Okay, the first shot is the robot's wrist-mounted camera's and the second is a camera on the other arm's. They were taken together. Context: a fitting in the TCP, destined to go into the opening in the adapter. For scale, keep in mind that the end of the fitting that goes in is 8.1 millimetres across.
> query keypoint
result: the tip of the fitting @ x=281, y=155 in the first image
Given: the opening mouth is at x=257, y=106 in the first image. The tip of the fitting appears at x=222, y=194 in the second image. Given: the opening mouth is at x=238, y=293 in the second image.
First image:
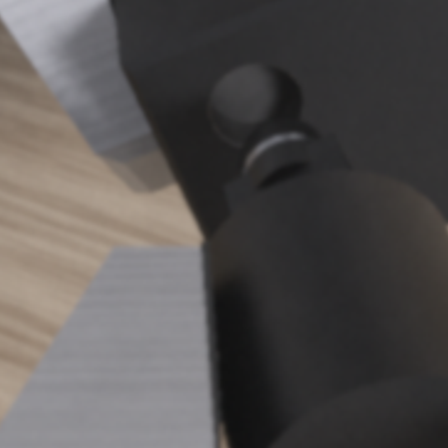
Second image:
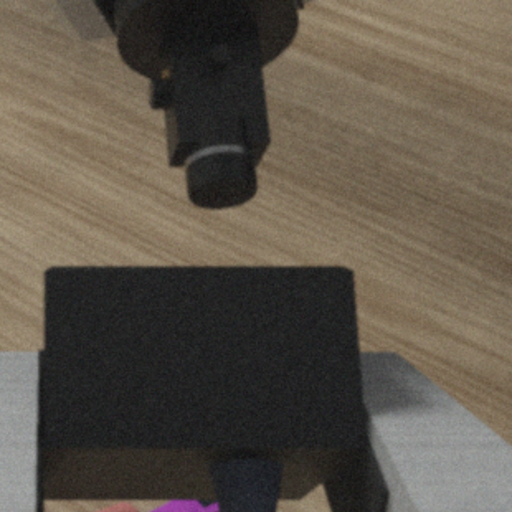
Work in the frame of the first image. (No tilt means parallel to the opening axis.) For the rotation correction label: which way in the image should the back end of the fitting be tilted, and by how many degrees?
Left, 3°
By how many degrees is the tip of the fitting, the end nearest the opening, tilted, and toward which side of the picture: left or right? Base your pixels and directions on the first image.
3° to the left
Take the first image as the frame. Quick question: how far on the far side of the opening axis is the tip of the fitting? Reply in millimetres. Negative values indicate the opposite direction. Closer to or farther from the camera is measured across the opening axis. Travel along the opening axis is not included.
-1
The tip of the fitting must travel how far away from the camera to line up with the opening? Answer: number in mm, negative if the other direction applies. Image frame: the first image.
1
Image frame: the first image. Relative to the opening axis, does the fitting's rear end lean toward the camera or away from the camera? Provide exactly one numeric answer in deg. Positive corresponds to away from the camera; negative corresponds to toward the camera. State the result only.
1
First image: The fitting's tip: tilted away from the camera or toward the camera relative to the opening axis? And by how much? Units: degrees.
toward, 1°
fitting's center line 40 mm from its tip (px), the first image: x=377, y=435
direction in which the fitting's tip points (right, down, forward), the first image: [-0.10, -0.58, 0.80]
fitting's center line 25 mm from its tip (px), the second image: x=204, y=6
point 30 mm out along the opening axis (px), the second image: x=227, y=55
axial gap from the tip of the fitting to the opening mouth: 12 mm
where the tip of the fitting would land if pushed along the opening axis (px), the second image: x=226, y=290
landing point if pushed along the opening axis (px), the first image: x=267, y=94
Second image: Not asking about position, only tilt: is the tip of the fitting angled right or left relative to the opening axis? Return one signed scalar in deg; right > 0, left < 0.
3
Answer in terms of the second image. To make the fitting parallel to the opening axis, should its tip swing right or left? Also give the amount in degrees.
left, 3°
